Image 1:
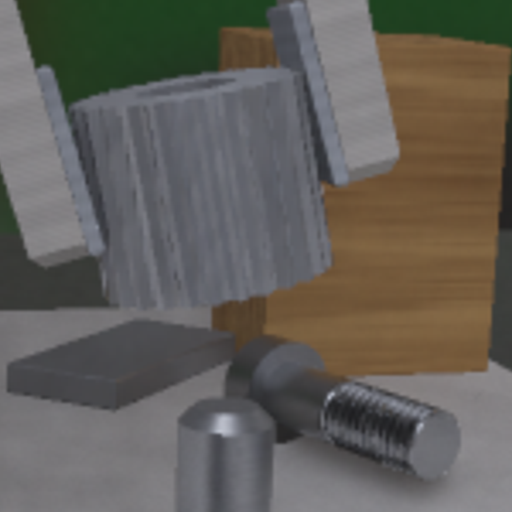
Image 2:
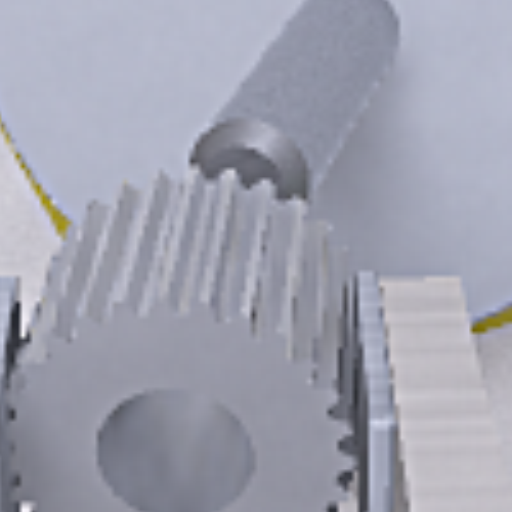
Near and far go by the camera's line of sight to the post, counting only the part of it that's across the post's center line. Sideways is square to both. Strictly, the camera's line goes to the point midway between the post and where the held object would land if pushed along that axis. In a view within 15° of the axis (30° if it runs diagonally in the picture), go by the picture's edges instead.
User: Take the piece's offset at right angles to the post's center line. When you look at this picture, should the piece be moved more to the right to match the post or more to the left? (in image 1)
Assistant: right
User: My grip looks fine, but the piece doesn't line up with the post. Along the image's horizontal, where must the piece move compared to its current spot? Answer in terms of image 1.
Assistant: To the right of it.
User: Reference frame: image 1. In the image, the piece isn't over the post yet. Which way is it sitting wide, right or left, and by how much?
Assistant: Left, 1 mm
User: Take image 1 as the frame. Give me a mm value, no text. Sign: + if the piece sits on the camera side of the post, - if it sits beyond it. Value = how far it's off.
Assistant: -5
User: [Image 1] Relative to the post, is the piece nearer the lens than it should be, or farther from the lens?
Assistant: Farther
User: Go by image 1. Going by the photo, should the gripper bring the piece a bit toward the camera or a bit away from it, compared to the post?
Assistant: A bit toward the camera, 5 mm.
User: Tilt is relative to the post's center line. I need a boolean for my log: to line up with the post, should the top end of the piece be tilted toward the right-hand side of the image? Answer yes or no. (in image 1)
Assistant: yes
